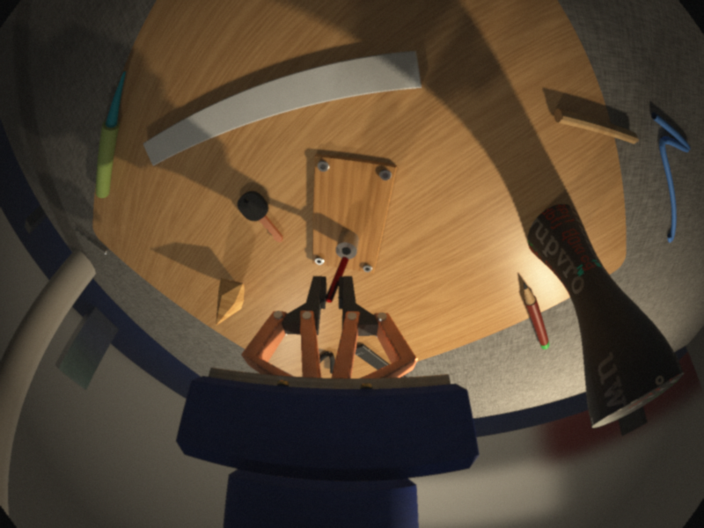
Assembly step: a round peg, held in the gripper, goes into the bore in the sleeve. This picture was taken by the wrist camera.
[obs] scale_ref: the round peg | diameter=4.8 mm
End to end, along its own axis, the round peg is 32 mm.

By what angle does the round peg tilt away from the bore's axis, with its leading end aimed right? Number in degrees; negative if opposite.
8.9
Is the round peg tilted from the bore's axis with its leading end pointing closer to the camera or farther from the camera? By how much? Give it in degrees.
Closer, 14.1 degrees
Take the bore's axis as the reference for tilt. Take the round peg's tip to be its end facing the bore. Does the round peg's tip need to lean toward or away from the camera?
It needs to lean away from the camera.
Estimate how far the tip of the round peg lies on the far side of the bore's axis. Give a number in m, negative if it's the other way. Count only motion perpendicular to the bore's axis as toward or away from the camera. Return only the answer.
0.003
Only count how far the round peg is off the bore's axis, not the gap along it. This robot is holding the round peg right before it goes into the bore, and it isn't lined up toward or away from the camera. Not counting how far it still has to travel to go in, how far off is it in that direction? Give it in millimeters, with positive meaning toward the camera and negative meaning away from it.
-3 mm
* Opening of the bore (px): (346, 251)
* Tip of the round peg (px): (345, 258)
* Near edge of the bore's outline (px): (347, 247)
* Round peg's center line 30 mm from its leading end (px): (329, 298)
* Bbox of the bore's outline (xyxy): [341, 247, 351, 255]
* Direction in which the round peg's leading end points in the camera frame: [0.30, -0.79, 0.54]
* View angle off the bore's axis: 40.1 degrees
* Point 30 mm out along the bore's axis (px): (339, 285)
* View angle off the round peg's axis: 56.2 degrees
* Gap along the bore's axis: 0.003 m
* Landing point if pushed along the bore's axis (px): (346, 255)
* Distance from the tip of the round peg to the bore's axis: 0.003 m
